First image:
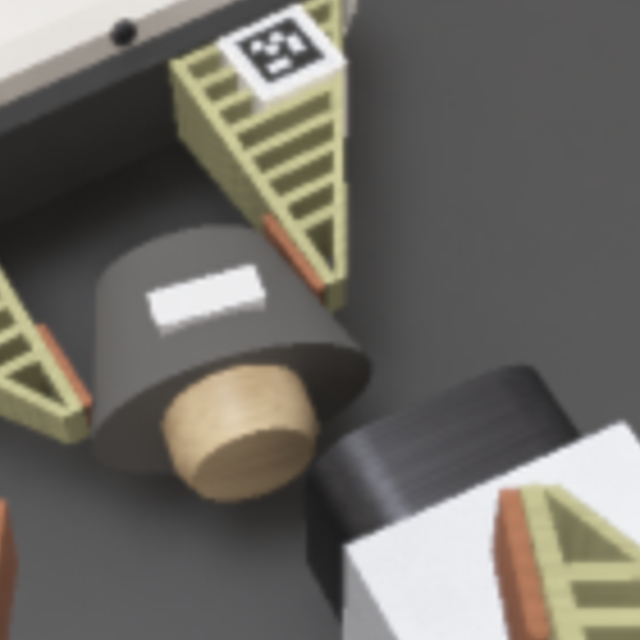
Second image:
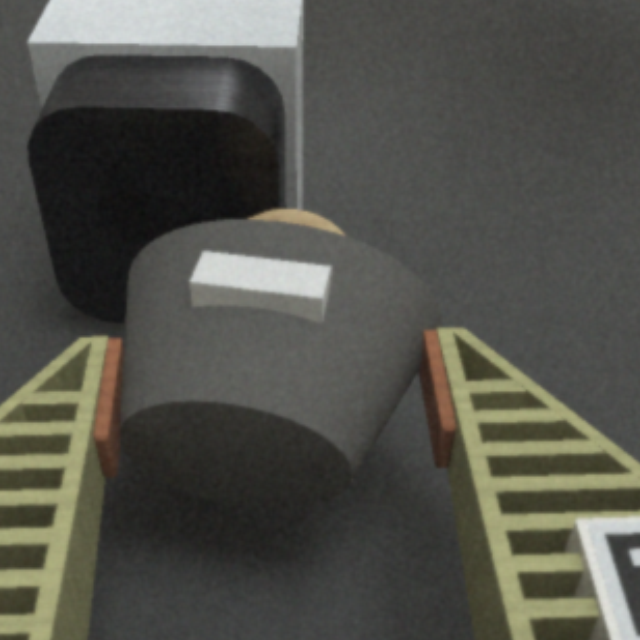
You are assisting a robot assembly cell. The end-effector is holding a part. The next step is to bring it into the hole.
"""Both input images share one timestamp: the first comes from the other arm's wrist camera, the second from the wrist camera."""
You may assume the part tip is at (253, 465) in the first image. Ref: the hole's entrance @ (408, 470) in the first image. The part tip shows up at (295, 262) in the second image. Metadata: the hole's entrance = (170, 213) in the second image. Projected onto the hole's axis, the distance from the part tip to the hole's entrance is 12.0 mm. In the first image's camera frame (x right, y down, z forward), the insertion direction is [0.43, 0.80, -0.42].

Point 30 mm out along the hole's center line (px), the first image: (322, 330)
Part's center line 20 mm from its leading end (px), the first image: (217, 365)
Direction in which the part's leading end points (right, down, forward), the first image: [0.30, 0.85, -0.44]
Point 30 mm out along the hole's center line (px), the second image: (141, 335)
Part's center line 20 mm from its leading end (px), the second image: (268, 348)
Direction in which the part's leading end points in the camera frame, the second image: [0.20, -0.69, 0.70]
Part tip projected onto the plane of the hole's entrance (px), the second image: (298, 217)
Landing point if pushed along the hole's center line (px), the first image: (286, 525)

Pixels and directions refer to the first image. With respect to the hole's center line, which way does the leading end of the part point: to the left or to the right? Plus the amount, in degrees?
8.1° left

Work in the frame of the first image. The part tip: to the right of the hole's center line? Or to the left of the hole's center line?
Left
